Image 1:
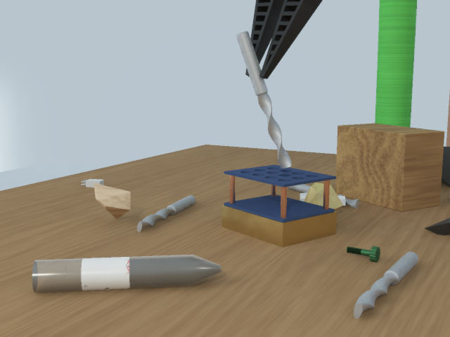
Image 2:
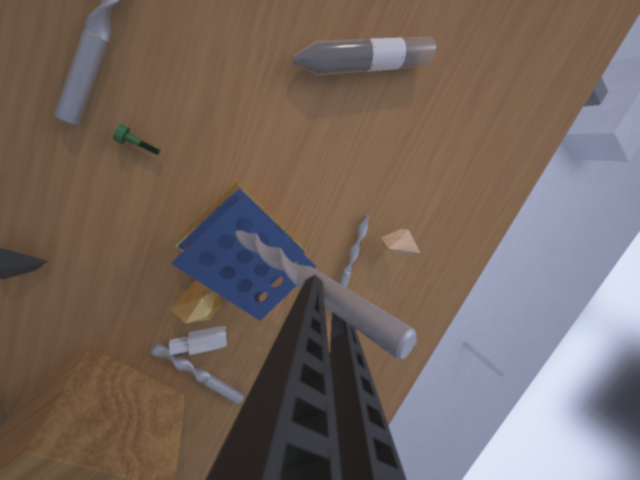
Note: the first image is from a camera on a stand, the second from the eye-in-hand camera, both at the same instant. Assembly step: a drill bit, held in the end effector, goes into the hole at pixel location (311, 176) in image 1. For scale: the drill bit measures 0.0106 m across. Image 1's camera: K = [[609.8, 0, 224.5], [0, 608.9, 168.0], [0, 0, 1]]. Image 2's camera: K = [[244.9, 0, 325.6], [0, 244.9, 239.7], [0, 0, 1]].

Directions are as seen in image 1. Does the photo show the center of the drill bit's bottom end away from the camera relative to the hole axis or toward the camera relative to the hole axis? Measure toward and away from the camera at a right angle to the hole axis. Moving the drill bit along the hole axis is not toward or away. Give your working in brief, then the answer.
Image 1: leading end at (286, 167), hole at (311, 176)
Image 2: leading end at (242, 235), hole at (207, 259)
Let g be the gap along the axis, d the offset away from image 1's camera, and s the offset to the right in image 1
s ≈ -21.6 mm
In image 1 it looks 6.8 mm out along the axis: 0.98 g + 0.18 d = 6.8
In image 2 it looks -15.9 mm out along the axis: 0.41 g + 0.91 d + 0.1 s = -15.9
Solving: g = 10.6 mm, d = -19.9 mm
So: Toward
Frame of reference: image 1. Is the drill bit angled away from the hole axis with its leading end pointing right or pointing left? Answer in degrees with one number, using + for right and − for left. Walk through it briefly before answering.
Leading end at (286, 167)
50 mm back along its center line: (267, 111)
If it were straight, that would be at (287, 107)
The difference has a component of 19.9 px left
At about 1.21 px/mm, that's 19.9 / 1.21 = 16.4 mm
Its tail end leans asin(16.4 / 50) = 19° that way, so its leading end points right
So: 19
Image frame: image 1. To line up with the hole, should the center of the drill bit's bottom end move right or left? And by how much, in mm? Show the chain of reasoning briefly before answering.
Leading end at (286, 167), hole at (311, 176)
Gap along the axis ≈ 10.6 mm
Pushed straight in, it lands at (286, 179)
Its miss has a component of 25.3 px left
Scale that way ≈ 1.17 px/mm
Offset = 25.3 / 1.17 = 21.6 mm
So: Right, 21.6 mm
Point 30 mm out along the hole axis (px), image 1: (312, 142)
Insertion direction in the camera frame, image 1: [0.00, 0.99, 0.17]
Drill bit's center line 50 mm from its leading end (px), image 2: (286, 264)
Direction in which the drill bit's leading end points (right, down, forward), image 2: [-0.67, -0.31, 0.68]
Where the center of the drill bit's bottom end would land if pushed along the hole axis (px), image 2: (241, 229)
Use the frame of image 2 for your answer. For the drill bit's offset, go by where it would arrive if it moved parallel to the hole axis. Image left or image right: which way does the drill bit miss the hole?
Image right
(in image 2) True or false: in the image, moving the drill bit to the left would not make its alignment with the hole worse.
True
